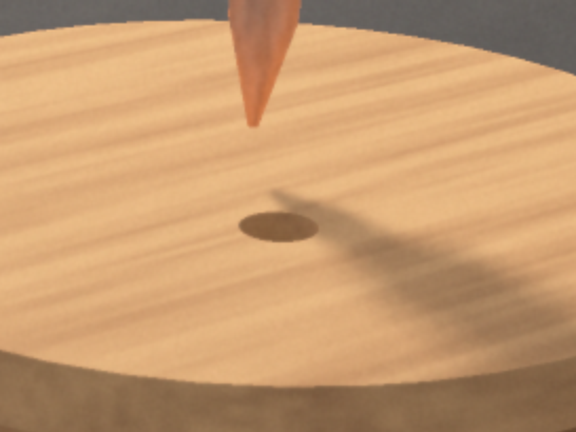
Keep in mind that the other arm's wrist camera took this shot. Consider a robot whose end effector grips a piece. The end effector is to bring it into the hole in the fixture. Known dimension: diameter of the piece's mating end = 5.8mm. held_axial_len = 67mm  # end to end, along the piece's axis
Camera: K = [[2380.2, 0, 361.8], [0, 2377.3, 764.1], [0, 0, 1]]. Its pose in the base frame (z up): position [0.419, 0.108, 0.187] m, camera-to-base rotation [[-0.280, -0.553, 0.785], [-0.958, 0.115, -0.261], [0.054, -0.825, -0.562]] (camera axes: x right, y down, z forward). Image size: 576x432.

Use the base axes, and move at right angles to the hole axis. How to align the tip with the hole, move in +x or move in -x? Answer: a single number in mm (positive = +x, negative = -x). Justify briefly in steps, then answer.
Move right ≈ 2.4 mm, along [-0.26, -0.97, 0.00]
Move away from the camera ≈ -11.4 mm, along [0.97, -0.26, 0.00]
x: 2.4 × -0.26 + -11.4 × 0.97 = -11.7 mm
=> -11.7

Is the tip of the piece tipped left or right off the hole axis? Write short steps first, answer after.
Tip at (252, 126)
10 mm back along its center line: (265, 0)
If it were straight, that would be at (256, 5)
The difference has a component of 8.5 px right
At about 12.44 px/mm, that's 8.5 / 12.44 = 0.7 mm
Its upper end leans asin(0.7 / 10) = 4° that way, so its tip points left
=> left

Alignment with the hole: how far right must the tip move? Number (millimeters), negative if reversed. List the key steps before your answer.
Tip at (252, 126), hole at (278, 226)
Gap along the axis ≈ 4.1 mm
Pushed straight in, it lands at (251, 174)
Its miss has a component of 29.1 px left
Scale that way ≈ 12.29 px/mm
Offset = 29.1 / 12.29 = 2.4 mm
=> 2.4

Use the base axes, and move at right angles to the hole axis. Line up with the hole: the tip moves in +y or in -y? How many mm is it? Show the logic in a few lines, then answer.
Move right ≈ 2.4 mm, along [-0.26, -0.97, 0.00]
Move away from the camera ≈ -11.4 mm, along [0.97, -0.26, 0.00]
y: 2.4 × -0.97 + -11.4 × -0.26 = 0.6 mm
=> 0.6 mm +y

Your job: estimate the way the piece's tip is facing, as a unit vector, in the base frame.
[-0.19, 0.12, -0.97]

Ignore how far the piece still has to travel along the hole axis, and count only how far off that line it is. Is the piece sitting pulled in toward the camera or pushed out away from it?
Pushed out away from the camera, 11.4 mm.

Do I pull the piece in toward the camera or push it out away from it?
Pull it in toward the camera, 11.4 mm.

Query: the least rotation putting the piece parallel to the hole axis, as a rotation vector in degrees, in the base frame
[-7, -11, 0]

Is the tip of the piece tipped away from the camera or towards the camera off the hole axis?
towards

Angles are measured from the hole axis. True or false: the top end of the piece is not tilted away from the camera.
False
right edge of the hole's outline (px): (319, 228)
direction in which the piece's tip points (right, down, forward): [-0.12, 0.92, 0.37]
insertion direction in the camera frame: [-0.05, 0.83, 0.56]
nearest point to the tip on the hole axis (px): (280, 177)
